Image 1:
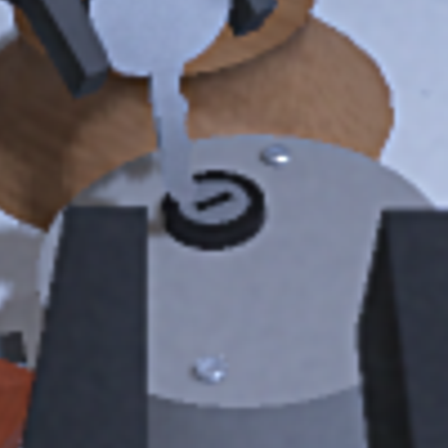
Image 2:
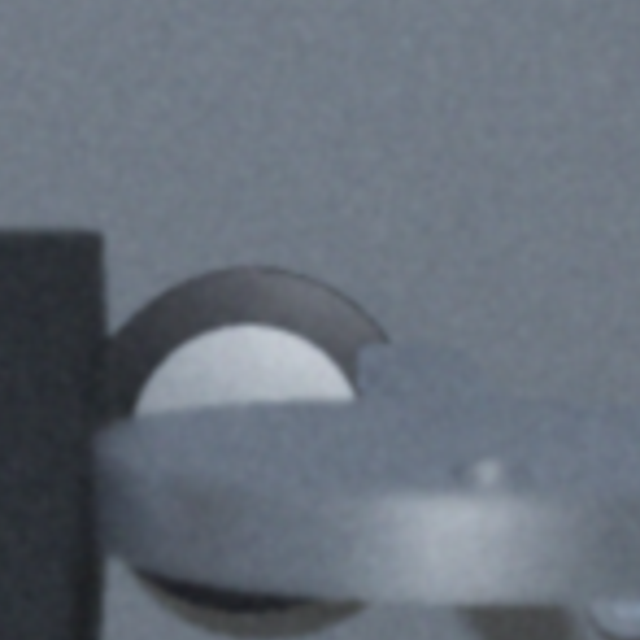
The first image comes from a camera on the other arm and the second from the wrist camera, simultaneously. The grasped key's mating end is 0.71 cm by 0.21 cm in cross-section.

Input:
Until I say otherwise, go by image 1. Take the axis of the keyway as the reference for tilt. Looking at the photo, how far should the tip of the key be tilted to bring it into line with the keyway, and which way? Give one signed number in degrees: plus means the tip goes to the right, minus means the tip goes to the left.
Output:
-3°
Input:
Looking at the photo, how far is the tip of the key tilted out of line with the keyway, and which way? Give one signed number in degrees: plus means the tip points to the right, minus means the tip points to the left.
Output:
3°
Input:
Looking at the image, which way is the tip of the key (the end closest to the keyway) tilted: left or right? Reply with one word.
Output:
right
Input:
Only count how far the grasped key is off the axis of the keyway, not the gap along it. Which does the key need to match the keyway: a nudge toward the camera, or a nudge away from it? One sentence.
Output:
It needs a nudge away from the camera.
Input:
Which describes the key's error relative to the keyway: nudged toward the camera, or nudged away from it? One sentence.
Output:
It's nudged toward the camera.
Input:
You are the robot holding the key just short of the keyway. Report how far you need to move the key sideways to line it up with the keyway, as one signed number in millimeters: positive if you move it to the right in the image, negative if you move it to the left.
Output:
+5.0 mm
